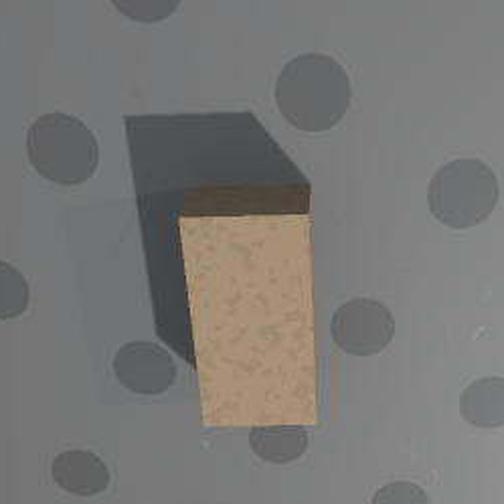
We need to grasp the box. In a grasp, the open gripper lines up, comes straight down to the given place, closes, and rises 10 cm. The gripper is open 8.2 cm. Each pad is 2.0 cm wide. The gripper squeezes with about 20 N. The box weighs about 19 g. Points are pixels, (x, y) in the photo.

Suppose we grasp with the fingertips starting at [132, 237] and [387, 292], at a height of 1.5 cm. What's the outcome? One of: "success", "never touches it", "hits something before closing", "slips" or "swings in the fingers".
success
